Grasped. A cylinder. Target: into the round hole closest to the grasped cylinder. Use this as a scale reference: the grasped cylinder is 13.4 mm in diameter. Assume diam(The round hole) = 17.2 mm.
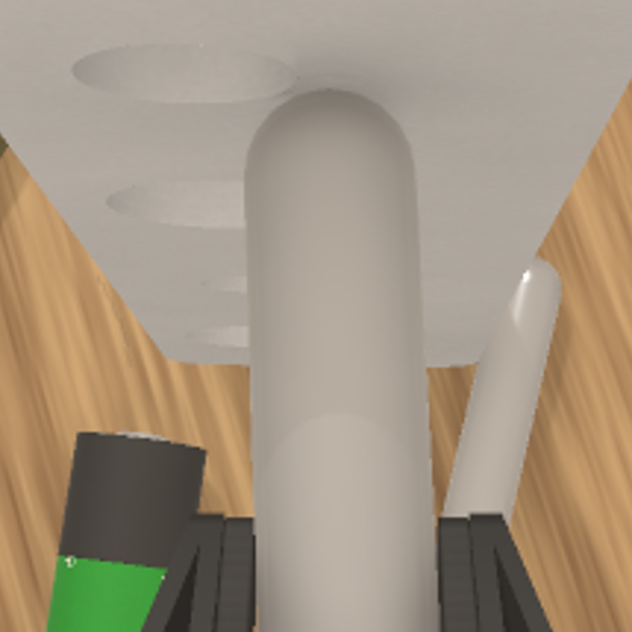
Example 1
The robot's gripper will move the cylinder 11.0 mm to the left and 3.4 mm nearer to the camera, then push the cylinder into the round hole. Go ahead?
No. Tilt the cylinder's back end 3.2 degrees to the left, pivoting on its tip. Then make that move, and guide it straight in.
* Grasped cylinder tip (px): x=326, y=93
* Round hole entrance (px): x=185, y=75
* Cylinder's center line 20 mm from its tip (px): x=337, y=347
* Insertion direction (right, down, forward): [0.01, -0.97, 0.24]
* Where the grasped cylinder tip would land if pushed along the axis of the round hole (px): x=326, y=90
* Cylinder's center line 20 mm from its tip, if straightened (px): x=322, y=347
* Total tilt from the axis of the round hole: 3.2 degrees
